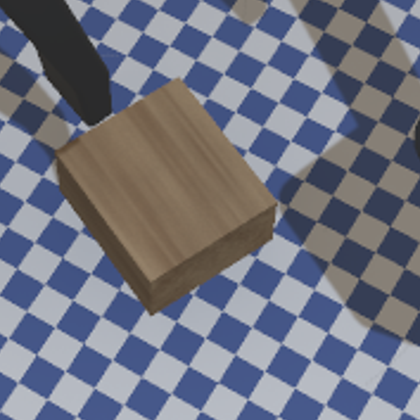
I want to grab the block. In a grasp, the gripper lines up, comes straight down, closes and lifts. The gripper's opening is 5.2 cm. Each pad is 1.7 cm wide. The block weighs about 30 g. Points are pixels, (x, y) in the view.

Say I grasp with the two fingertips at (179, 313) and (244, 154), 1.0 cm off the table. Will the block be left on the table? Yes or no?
Yes
